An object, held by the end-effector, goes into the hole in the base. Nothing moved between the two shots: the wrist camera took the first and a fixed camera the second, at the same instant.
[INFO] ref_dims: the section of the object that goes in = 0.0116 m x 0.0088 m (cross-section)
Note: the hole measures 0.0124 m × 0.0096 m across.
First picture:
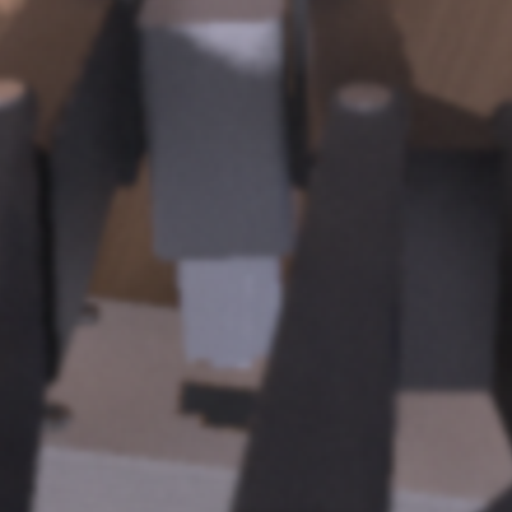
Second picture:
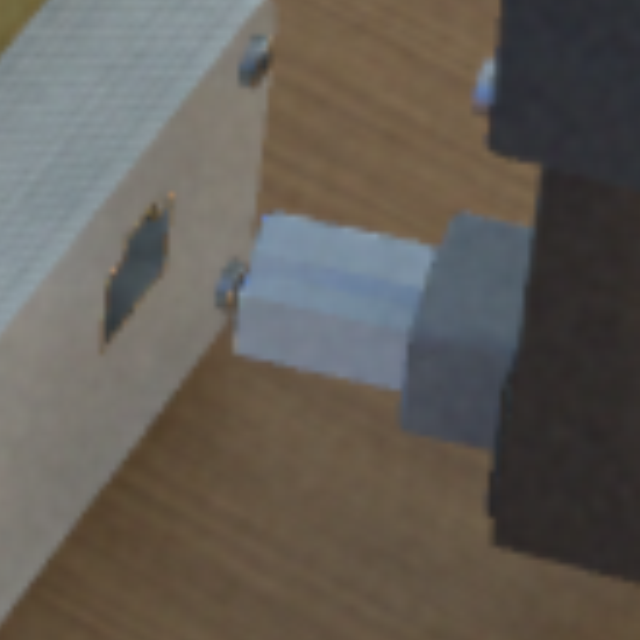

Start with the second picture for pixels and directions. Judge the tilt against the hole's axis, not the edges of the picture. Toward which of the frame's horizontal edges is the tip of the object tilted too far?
Toward the bottom edge
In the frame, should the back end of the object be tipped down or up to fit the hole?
down
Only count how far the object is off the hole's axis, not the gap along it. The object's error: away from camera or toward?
Toward the camera.
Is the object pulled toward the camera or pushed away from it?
pulled
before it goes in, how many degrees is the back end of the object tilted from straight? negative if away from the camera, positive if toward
-8°
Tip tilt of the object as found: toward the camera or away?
As found, the tip is tilted 8° toward the camera.
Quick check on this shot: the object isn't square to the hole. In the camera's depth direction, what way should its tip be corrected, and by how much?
Away from the camera, 8°
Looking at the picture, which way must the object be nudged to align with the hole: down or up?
Down
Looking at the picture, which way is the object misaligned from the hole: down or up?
Up
